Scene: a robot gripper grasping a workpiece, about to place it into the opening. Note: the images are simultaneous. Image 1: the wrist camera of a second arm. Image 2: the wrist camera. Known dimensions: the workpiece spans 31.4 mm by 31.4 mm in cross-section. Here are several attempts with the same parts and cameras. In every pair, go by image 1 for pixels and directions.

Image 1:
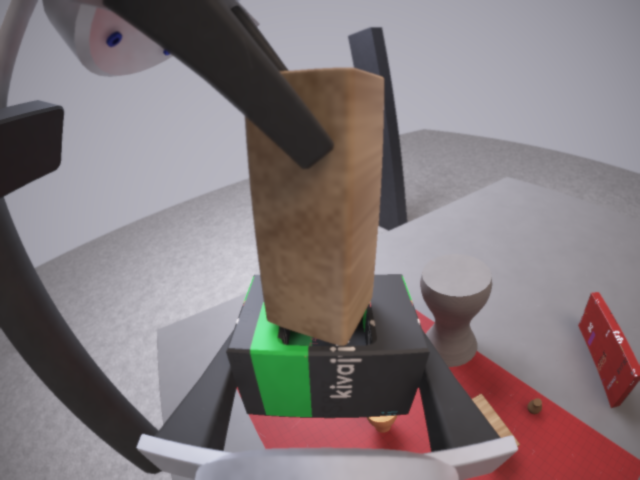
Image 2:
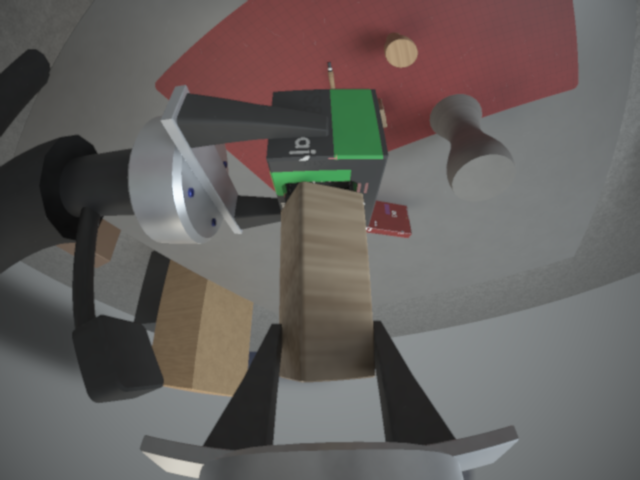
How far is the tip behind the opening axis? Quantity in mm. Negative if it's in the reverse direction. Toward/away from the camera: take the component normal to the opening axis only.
-0.1
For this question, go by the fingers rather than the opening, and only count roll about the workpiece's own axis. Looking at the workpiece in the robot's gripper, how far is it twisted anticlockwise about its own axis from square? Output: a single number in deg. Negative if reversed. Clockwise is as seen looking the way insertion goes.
-23.9
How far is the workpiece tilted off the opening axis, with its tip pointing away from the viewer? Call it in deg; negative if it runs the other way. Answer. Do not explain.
0.0
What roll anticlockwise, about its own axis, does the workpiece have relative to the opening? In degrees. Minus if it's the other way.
-23.9
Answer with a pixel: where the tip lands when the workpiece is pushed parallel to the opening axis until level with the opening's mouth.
(321, 313)

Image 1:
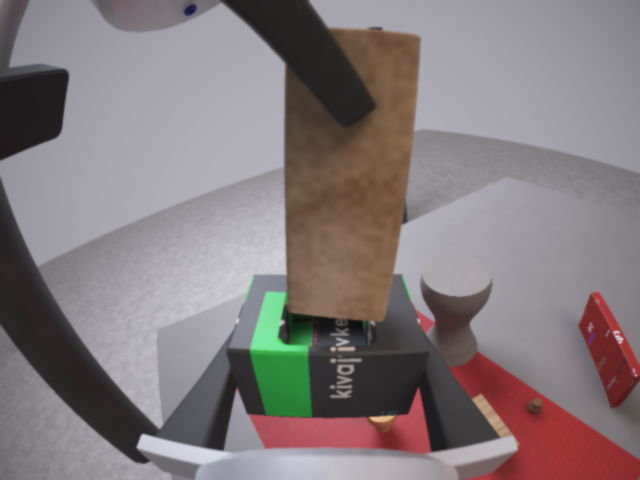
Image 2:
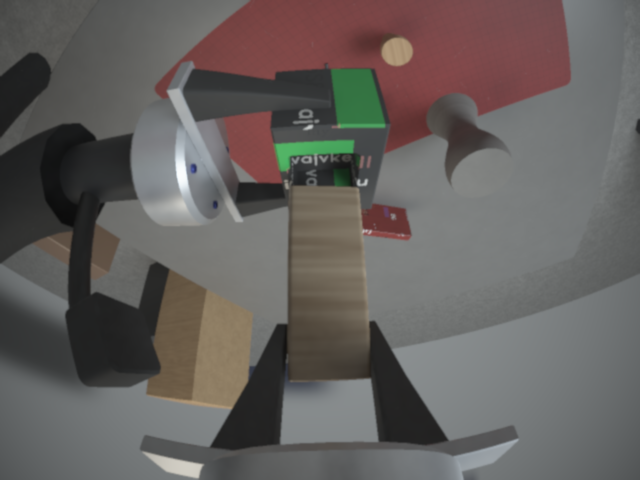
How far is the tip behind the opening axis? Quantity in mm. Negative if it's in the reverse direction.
-1.5
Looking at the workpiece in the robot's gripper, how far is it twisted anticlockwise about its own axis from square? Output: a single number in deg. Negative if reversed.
-6.1
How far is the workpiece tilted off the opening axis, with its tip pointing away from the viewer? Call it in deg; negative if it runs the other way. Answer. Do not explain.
1.1
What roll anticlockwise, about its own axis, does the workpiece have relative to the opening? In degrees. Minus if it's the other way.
-6.1
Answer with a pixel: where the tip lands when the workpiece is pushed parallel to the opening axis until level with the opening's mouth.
(338, 315)

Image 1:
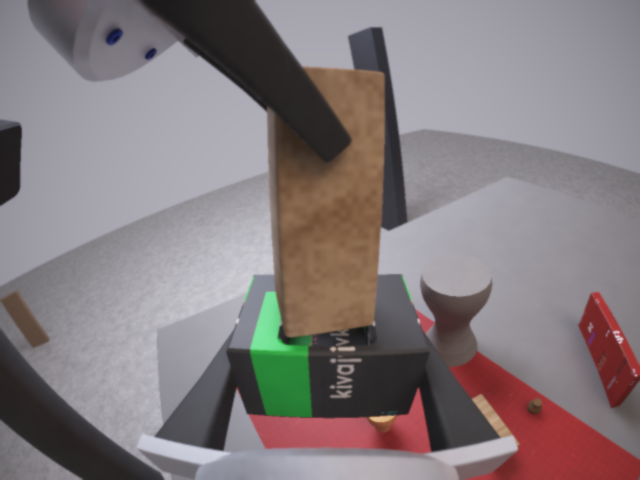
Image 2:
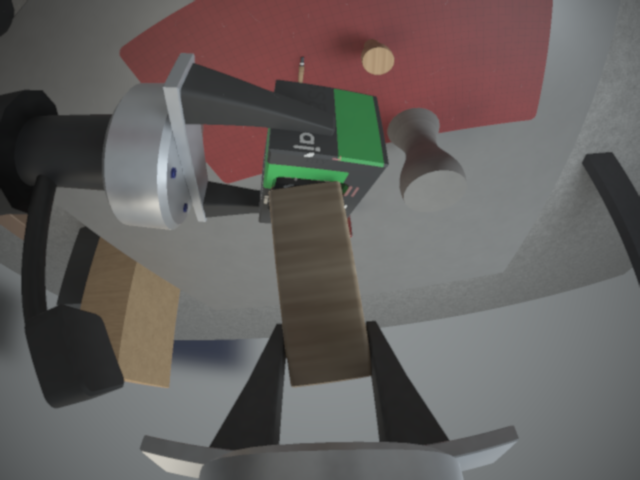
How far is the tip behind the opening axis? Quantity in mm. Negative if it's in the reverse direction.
-0.3
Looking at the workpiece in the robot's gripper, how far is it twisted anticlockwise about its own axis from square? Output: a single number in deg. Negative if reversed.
-0.1
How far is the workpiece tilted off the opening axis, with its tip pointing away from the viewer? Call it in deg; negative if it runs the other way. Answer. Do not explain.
-7.2
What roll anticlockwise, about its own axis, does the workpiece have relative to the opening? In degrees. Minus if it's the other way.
14.9
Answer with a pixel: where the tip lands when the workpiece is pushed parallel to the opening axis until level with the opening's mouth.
(321, 313)

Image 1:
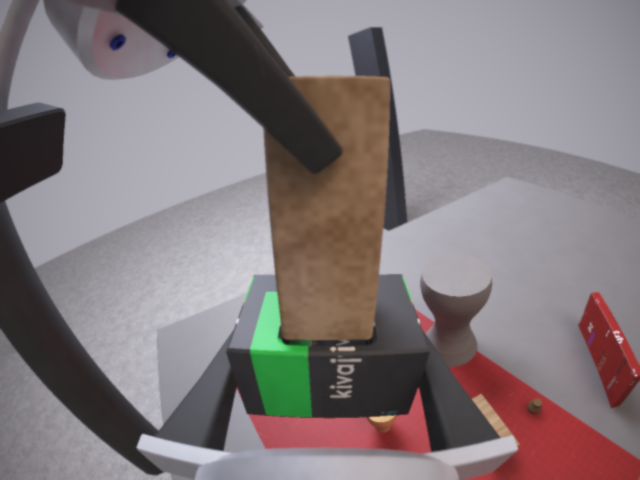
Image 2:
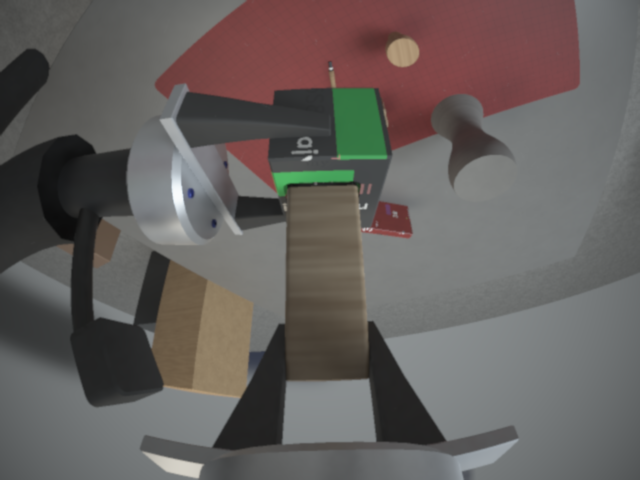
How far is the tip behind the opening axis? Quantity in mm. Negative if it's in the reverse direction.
0.0
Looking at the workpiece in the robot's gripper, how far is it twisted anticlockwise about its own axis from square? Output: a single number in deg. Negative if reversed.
0.0
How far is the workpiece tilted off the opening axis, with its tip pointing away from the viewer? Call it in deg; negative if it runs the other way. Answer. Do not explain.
0.0
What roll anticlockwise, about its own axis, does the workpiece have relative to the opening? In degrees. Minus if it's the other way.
0.0
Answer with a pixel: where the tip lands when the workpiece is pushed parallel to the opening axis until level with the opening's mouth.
(327, 313)

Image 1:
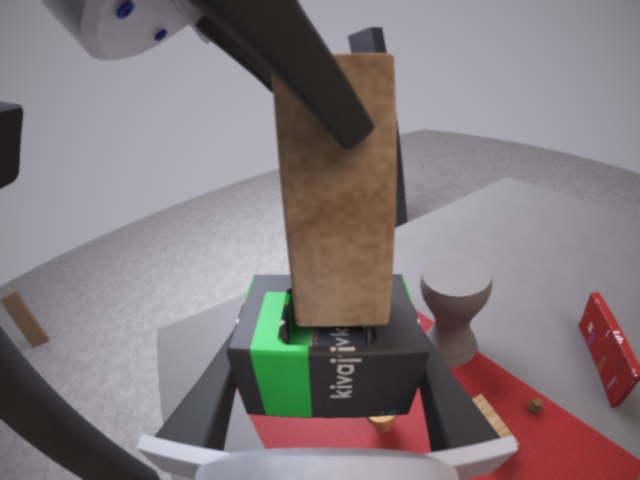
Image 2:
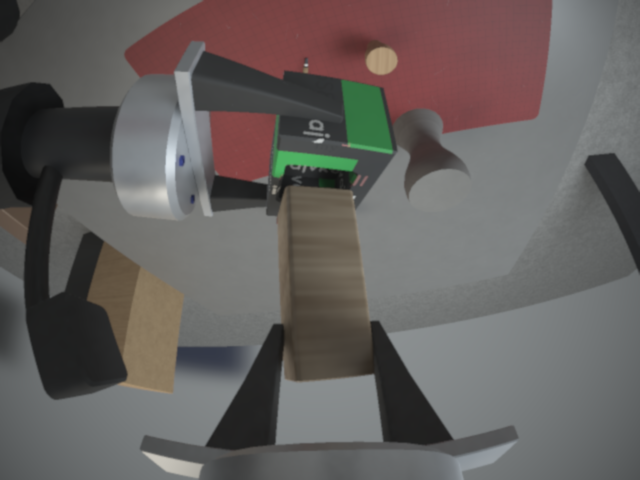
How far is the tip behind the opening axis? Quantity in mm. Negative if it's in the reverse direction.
0.4
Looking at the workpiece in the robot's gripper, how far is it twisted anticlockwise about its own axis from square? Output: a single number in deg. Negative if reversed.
-16.0
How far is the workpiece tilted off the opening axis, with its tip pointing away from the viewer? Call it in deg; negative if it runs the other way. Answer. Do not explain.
-2.7
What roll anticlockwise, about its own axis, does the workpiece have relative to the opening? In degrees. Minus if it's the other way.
-1.9
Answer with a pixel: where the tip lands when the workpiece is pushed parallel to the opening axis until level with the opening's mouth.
(341, 312)
